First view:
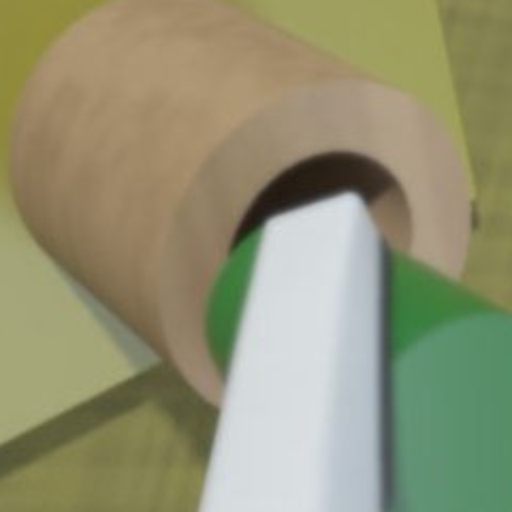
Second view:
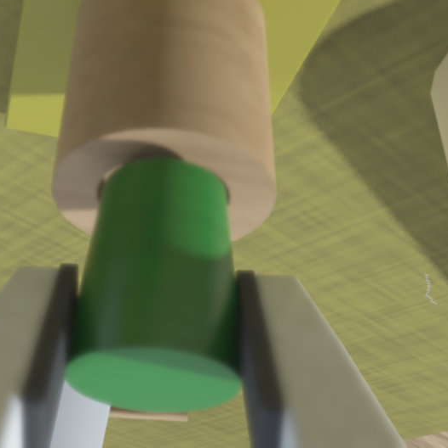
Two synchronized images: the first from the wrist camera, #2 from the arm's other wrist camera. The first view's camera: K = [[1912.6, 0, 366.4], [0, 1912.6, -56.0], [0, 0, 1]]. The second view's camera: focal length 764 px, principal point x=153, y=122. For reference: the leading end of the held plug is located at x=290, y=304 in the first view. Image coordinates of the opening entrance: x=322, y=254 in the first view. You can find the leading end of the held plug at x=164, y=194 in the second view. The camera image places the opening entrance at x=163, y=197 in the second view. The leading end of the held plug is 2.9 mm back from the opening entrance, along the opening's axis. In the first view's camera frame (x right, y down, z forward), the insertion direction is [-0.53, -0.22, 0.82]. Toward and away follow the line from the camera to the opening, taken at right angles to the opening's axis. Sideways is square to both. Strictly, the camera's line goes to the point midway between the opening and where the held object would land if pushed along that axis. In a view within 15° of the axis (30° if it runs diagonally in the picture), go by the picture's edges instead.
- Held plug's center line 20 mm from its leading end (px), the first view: x=424, y=410
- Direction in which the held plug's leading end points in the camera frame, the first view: [-0.53, -0.24, 0.81]
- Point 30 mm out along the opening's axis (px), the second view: x=153, y=421
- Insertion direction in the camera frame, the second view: [0.04, -0.78, 0.62]
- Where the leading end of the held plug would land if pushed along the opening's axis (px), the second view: x=165, y=175
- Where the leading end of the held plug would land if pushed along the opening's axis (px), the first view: x=273, y=291
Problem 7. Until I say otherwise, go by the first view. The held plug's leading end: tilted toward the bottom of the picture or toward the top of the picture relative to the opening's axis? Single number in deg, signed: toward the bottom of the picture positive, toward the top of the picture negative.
-1
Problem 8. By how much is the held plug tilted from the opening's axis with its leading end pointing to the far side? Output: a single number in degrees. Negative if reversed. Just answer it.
-1
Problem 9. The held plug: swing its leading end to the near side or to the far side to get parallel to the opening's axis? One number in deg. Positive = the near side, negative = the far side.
-1
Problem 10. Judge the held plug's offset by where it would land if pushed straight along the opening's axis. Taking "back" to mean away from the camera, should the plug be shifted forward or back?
back
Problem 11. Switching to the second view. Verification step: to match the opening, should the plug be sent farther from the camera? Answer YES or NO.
YES
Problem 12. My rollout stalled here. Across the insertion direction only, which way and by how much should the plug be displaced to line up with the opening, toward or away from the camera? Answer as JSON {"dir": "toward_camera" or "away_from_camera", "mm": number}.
{"dir": "away_from_camera", "mm": 5}
